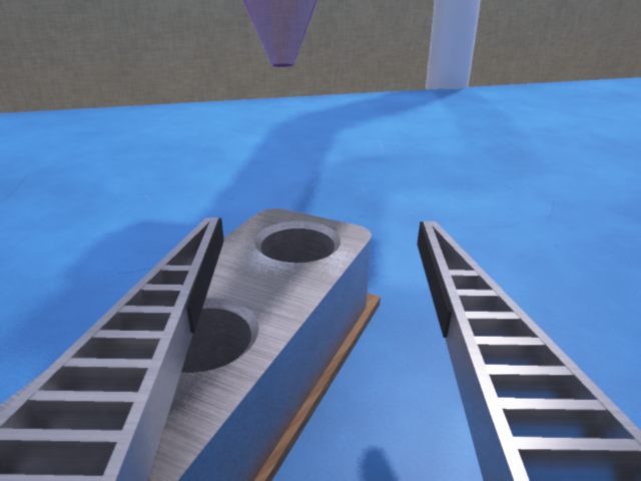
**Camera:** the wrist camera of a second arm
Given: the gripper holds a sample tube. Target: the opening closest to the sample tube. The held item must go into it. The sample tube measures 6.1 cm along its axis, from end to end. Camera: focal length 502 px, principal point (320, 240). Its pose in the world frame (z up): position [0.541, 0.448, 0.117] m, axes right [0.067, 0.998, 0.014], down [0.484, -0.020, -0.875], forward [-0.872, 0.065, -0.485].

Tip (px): (282, 65)
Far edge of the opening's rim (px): (297, 223)
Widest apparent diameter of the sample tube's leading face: 21 px
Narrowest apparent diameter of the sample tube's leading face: 3 px
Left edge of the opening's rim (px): (260, 240)
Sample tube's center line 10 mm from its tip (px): (281, 27)
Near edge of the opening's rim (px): (298, 259)
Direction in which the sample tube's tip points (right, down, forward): [0.00, 0.89, 0.46]
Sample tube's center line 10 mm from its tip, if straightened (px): (281, 27)
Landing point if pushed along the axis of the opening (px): (286, 241)

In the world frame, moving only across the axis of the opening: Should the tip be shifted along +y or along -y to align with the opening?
+y

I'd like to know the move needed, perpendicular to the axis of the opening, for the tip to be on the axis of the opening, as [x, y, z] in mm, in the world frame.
[-0.9, 3.8, 0.0]

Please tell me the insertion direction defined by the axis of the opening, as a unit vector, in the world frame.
[0.00, 0.00, -1.00]

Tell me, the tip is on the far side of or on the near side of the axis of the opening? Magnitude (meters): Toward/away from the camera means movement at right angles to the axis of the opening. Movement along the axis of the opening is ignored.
0.0010 m to the near side

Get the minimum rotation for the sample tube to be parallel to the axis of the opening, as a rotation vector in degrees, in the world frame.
[-1, 1, 0]
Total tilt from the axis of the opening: 1.8°
